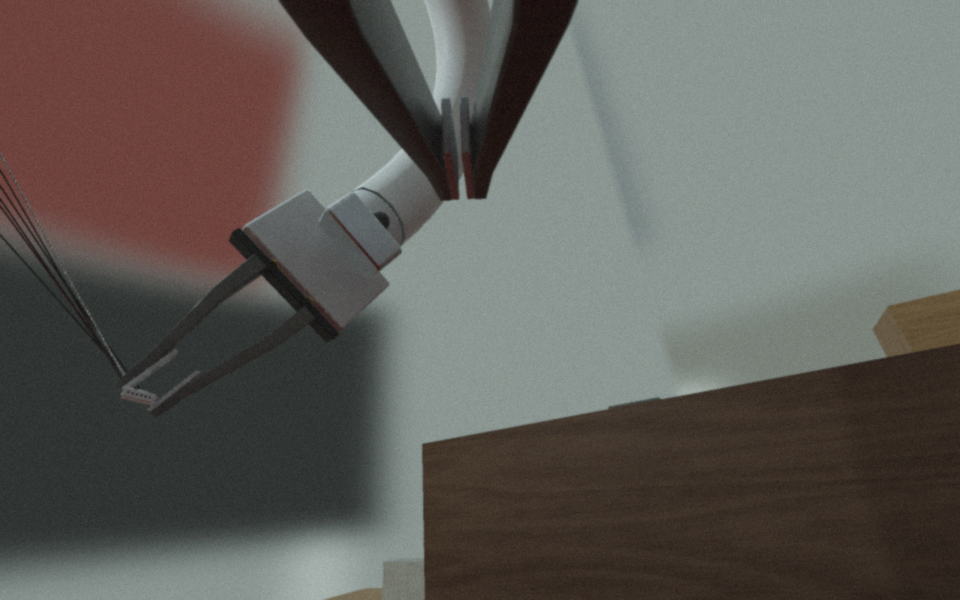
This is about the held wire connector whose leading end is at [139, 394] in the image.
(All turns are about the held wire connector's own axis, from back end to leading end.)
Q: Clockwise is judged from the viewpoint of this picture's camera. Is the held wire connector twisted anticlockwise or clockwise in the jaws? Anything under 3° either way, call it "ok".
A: Anticlockwise
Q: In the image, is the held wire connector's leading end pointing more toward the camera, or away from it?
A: Toward
